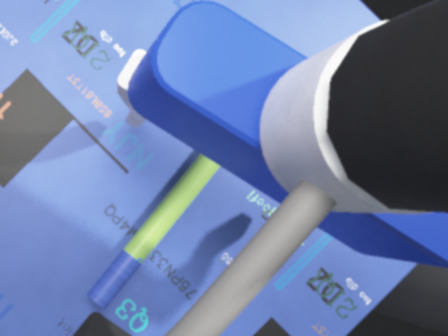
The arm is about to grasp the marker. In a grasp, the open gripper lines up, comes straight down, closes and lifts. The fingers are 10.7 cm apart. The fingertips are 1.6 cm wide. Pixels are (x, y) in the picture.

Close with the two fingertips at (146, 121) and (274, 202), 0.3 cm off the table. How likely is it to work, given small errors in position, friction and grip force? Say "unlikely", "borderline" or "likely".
likely
